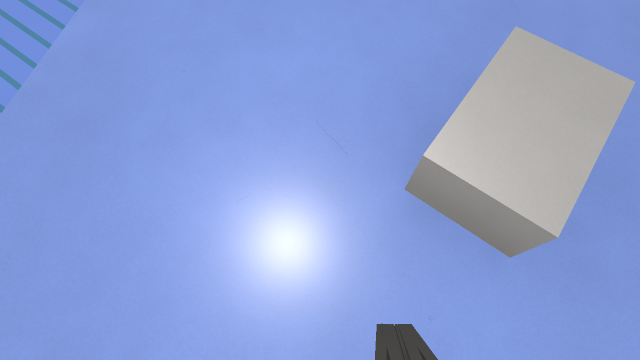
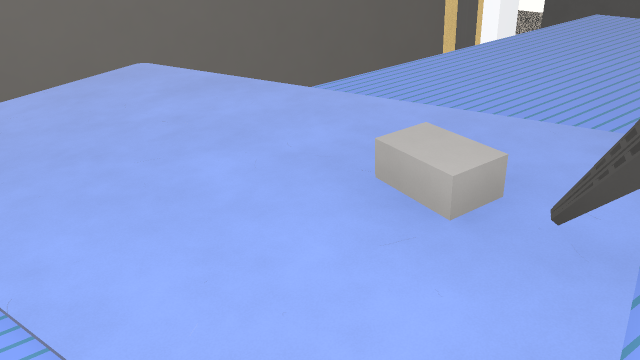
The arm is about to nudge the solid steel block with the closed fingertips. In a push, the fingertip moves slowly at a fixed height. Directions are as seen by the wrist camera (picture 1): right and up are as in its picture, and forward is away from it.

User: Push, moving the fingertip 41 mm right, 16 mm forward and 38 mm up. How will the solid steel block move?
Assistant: It slides, and turns counterclockwise by about 15° (seen from above).
